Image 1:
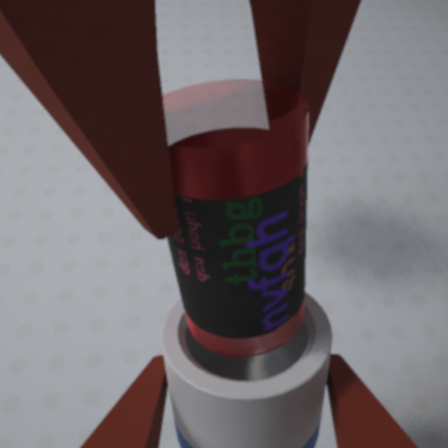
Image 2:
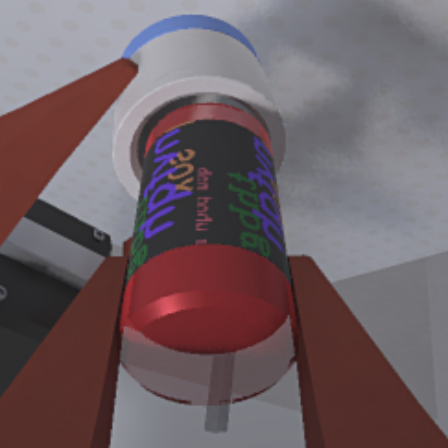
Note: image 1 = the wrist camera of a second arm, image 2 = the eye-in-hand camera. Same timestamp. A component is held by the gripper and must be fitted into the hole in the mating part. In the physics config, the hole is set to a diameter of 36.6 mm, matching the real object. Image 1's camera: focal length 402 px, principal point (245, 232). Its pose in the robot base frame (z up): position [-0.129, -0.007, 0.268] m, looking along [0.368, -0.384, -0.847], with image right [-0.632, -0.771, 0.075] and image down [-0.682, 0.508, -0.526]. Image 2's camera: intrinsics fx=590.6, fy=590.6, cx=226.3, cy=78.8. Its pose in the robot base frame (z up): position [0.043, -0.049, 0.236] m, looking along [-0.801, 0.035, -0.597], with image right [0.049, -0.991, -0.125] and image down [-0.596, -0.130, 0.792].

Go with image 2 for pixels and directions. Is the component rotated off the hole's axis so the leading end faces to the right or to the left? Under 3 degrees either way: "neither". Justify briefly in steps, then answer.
Leading end at (209, 150)
50 mm back along its center line: (208, 300)
If it were straight, that would be at (236, 294)
The difference has a component of 28.3 px to the left
At about 4.83 px/mm, that's 28.3 / 4.83 = 5.9 mm
Its rear end leans asin(5.9 / 50) = 7° that way, so its leading end points to the right
Answer: Right
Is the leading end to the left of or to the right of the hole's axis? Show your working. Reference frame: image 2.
Leading end at (209, 150), hole at (201, 152)
Gap along the axis ≈ 2.4 mm
Pushed straight in, it lands at (208, 145)
Its miss has a component of 7.7 px to the right
Scale that way ≈ 3.53 px/mm
Offset = 7.7 / 3.53 = 2.2 mm
Answer: Right
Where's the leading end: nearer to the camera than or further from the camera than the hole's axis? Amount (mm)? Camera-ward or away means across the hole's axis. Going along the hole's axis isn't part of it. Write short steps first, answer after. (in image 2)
Image 2: leading end at (209, 150), hole at (201, 152)
Image 1: leading end at (245, 311), hole at (246, 325)
Let g be the gap along the axis, d the offset away from image 2's camera, and s the offset to the right in image 2
s ≈ 2.2 mm
In image 2 it looks -0.4 mm out along the axis: 0.61 g + 0.8 d - 0.01 s = -0.4
In image 1 it looks 3.8 mm out along the axis: 0.72 g - 0.45 d + 0.53 s = 3.8
Solving: g = 2.3 mm, d = -2.2 mm
Answer: Nearer, 2.2 mm
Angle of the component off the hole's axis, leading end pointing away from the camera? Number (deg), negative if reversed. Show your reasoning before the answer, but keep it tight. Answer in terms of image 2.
If it were straight, the component would be seen about 37° from end-on
It's seen about 38° from end-on
Its rear end leans 38 - 37 = 1° further from the camera, so its leading end points nearer to the camera
Answer: -1
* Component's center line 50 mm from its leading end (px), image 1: (229, 160)
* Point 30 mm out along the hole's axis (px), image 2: (214, 227)
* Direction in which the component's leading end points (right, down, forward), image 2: [-0.02, -0.52, 0.85]
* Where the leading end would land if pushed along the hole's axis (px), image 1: (245, 317)
